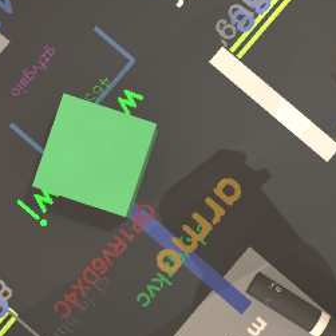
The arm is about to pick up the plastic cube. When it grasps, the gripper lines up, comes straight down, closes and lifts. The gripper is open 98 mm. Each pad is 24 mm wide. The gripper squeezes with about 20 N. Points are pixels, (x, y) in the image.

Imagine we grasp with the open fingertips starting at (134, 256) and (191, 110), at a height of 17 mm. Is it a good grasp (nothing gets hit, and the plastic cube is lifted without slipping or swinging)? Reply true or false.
false
